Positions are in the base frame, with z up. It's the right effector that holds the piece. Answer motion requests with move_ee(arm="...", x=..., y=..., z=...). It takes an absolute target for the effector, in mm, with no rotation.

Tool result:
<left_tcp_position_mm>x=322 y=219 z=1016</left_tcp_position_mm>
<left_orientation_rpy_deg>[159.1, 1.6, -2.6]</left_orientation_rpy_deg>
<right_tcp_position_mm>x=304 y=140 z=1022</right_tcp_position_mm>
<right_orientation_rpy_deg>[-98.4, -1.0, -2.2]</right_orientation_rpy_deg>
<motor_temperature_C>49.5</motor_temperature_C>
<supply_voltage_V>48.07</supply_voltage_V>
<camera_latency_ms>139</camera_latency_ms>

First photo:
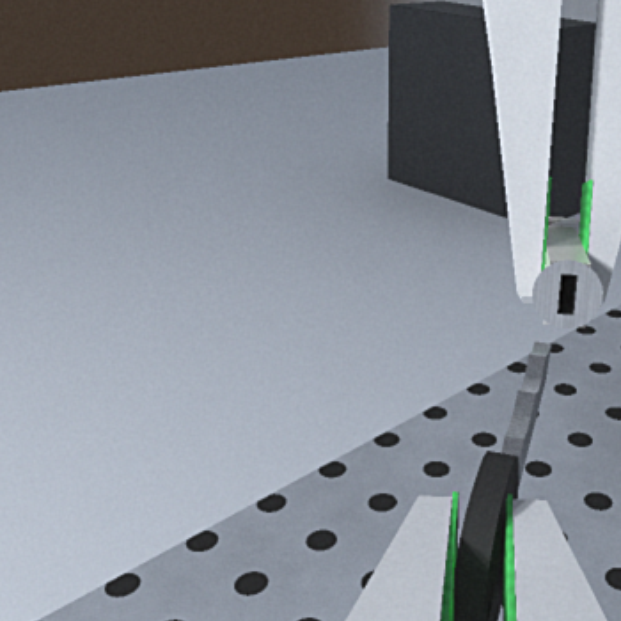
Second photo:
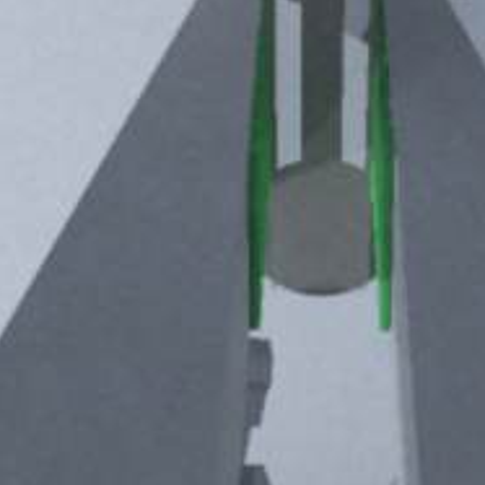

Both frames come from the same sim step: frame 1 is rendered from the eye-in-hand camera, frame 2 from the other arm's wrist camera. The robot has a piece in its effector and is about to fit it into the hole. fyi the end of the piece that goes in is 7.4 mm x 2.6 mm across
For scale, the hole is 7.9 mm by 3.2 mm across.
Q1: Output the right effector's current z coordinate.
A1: 1022
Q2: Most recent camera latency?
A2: 139 ms
